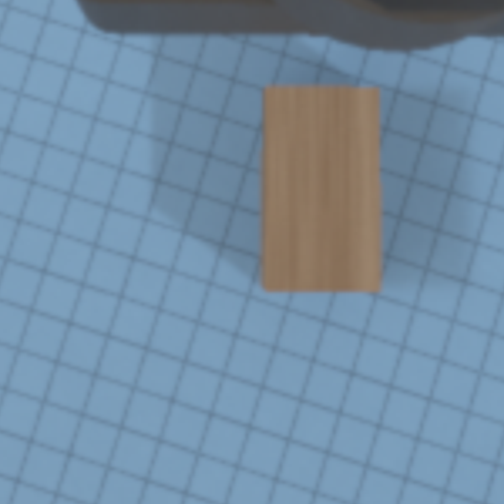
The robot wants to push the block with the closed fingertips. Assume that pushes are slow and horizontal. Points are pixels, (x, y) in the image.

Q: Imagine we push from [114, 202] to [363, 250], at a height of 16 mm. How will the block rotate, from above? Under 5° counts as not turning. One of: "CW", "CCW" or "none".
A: CCW
